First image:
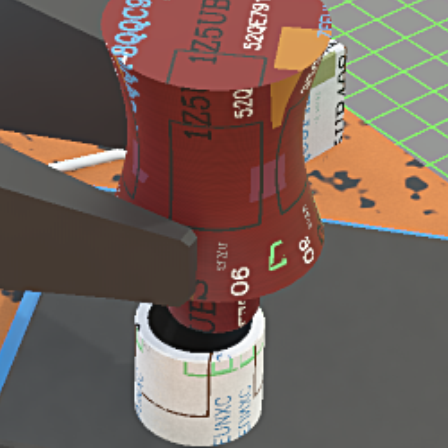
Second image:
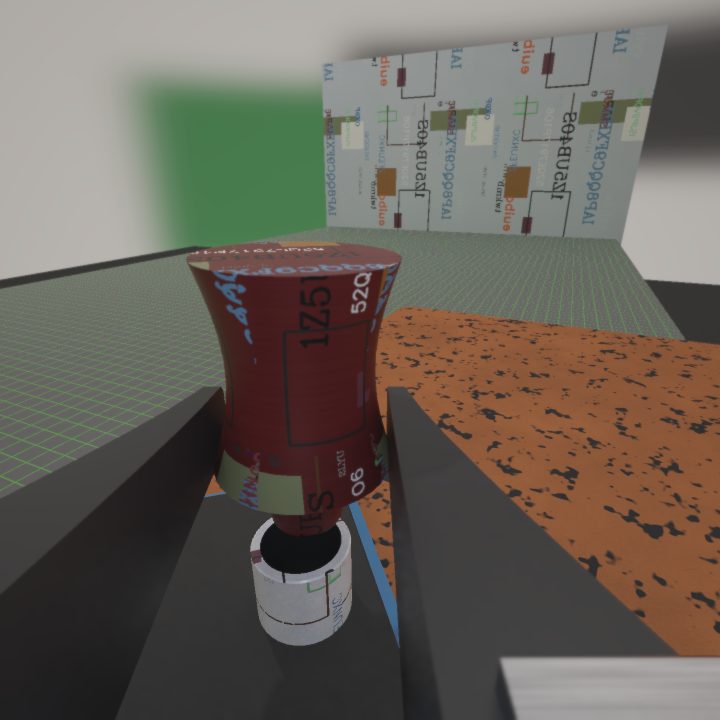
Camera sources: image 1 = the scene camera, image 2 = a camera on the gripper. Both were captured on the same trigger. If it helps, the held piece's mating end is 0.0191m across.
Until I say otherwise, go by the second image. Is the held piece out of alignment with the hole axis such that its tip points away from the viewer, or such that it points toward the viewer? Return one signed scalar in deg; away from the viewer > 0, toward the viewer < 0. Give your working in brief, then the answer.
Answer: If it were straight, the held piece would be seen about 49° from end-on
It's seen about 49° from end-on
Its upper end leans 49 - 49 = 0°
So: 0
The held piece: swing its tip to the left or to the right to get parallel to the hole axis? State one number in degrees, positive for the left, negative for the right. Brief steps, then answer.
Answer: Tip at (307, 511)
50 mm back along its center line: (300, 337)
If it were straight, that would be at (296, 337)
The difference has a component of 4.2 px to the right
At about 4.43 px/mm, that's 4.2 / 4.43 = 0.9 mm
Its upper end leans asin(0.9 / 50) = 1° that way, so its tip points to the left
So: -1
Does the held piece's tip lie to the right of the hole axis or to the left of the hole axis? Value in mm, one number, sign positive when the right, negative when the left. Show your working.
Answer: Tip at (307, 511), hole at (301, 540)
Gap along the axis ≈ 6.5 mm
Pushed straight in, it lands at (308, 530)
Its miss has a component of 8.0 px to the right
Scale that way ≈ 3.72 px/mm
Offset = 8.0 / 3.72 = 2.2 mm
So: 2.2
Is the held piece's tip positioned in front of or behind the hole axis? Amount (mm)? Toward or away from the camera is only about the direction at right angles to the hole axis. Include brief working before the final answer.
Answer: The second image: tip at (307, 511), hole at (301, 540)
The first image: tip at (213, 303), hole at (199, 319)
Let g be the gap along the axis, d the offset away from the second image's camera, and s the offset to the right in the second image
s ≈ 2.2 mm
In the second image it looks 7.0 mm out along the axis: 0.72 g + 0.7 d - 0.01 s = 7.0
In the first image it looks 2.6 mm across the axis (right is positive): 0.96 d - 0.28 s = 2.6
Solving: g = 6.5 mm, d = 3.4 mm
So: behind, 3.4 mm
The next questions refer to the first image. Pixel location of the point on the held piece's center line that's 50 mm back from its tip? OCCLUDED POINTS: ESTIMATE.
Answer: (215, 103)
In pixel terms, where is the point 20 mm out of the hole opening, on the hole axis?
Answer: (201, 241)
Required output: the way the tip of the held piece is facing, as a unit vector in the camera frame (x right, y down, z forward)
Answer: [0.02, 0.88, 0.48]
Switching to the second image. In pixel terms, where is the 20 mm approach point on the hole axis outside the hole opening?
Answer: (296, 479)
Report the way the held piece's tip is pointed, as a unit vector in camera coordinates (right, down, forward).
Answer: [-0.02, 0.93, 0.38]
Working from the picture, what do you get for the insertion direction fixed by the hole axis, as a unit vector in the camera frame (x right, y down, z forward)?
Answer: [0.00, 0.93, 0.38]
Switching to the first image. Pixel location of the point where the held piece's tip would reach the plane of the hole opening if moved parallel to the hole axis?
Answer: (212, 328)
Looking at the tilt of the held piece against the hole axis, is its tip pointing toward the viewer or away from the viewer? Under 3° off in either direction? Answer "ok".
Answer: ok
